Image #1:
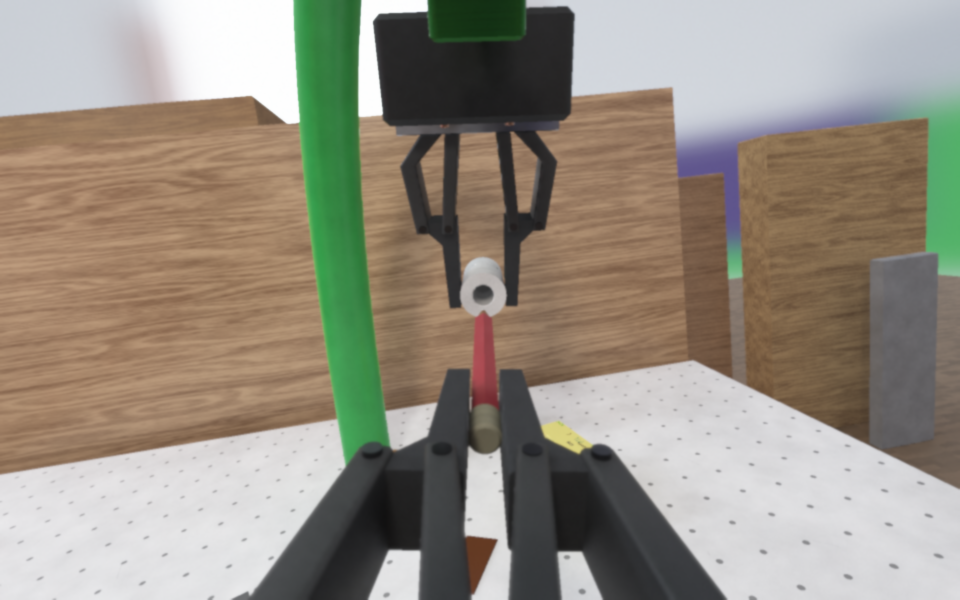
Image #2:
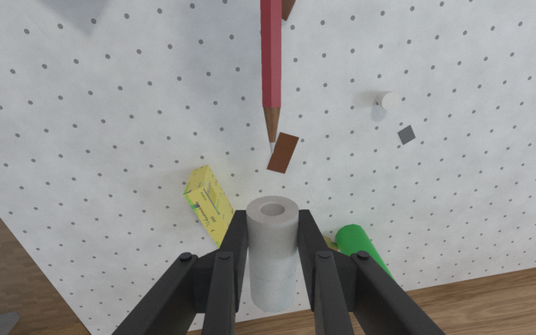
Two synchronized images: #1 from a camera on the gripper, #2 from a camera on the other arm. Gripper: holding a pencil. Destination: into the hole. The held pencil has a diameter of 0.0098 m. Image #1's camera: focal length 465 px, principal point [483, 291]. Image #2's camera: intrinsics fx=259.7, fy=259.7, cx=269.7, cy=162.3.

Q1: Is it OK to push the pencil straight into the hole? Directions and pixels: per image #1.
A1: Yes. It's lined up and straight, so guide it straight in.
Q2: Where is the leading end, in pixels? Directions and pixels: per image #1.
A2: [483, 309]
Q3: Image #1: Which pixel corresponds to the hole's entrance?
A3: [483, 295]
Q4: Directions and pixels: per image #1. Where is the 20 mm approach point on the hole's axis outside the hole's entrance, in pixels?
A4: [483, 303]
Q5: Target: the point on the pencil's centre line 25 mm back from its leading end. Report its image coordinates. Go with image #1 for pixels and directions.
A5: [483, 323]
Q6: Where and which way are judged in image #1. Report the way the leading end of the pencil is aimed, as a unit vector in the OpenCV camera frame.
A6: [-0.01, -0.24, 0.97]
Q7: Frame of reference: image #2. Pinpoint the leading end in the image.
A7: [272, 152]
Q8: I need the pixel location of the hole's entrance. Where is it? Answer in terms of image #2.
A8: [272, 208]
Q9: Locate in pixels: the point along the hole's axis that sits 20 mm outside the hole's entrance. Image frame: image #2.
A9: [272, 174]
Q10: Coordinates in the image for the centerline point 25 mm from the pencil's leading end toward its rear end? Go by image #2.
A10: [271, 101]
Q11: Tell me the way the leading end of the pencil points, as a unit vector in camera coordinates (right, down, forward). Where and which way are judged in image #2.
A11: [0.01, 0.93, 0.36]
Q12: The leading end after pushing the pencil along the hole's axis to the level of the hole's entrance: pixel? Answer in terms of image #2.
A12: [272, 208]
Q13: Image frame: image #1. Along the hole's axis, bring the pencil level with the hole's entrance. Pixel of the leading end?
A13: [483, 295]
